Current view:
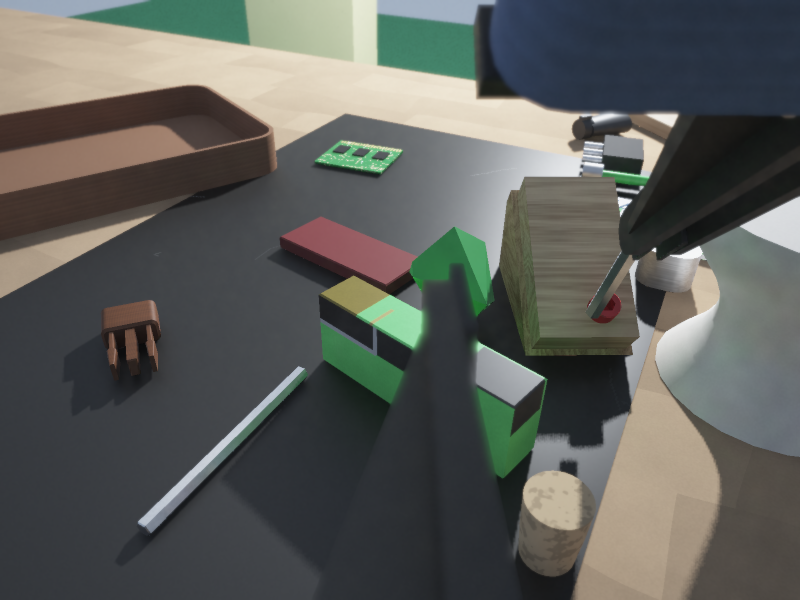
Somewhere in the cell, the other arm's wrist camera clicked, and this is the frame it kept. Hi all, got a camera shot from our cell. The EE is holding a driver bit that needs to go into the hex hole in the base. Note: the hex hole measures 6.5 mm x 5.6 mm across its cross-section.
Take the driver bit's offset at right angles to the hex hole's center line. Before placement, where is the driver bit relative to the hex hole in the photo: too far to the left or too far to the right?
It's too far to the left.
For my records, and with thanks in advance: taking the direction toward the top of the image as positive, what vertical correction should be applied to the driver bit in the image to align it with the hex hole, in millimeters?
+4.9 mm
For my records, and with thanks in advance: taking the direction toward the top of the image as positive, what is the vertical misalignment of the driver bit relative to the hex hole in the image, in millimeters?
-4.9 mm
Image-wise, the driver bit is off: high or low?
Low
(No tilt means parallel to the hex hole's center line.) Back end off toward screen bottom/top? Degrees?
Toward screen top, 8°
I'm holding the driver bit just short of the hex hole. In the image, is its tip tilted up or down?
Down
